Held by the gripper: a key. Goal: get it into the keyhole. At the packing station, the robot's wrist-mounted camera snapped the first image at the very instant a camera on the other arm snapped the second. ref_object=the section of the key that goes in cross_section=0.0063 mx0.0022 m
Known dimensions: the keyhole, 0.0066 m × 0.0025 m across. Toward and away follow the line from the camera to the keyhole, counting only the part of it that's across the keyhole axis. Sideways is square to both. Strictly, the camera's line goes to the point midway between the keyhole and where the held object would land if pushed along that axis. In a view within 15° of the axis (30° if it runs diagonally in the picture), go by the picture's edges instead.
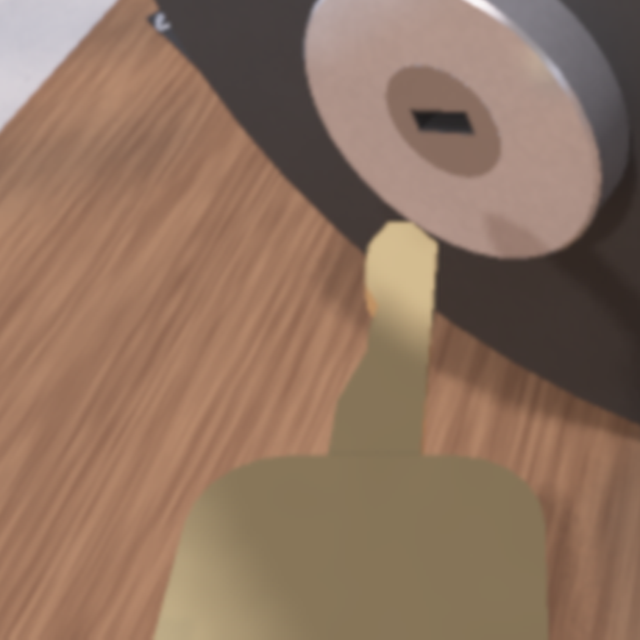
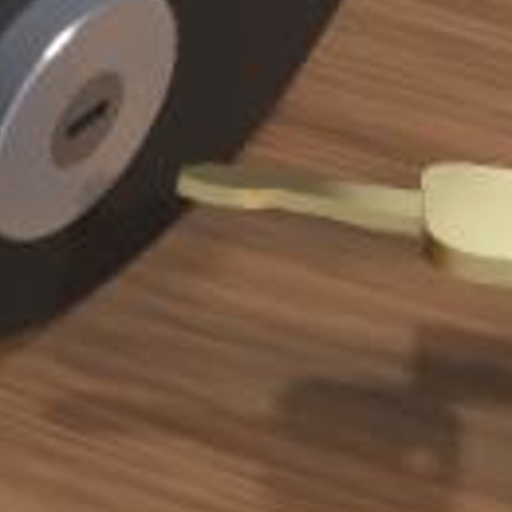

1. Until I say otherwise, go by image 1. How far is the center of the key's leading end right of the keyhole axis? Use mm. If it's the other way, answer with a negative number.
3.6

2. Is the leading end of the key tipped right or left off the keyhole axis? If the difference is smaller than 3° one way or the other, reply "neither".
left

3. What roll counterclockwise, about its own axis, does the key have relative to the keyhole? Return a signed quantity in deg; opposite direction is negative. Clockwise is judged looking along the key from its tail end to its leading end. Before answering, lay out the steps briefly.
Across its leading end, its midline runs from [389, 233] to [412, 233]
Matched to the keyhole, that would run from [390, 236] to [411, 230]
So it's rolled about 19° clockwise
=> -19

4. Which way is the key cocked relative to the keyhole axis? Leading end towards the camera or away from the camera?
away
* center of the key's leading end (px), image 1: [401, 233]
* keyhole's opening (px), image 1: [442, 121]
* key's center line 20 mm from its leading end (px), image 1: [381, 404]
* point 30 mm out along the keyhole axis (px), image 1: [224, 364]
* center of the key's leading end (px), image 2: [179, 180]
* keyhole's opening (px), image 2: [87, 119]
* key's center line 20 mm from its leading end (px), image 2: [362, 205]
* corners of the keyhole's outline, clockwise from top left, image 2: [67, 126], [107, 96], [106, 113], [66, 143]
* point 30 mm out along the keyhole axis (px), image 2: [308, 261]
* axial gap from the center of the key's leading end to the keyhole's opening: 11.5 mm
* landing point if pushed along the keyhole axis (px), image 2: [99, 128]
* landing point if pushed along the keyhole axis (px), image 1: [473, 148]
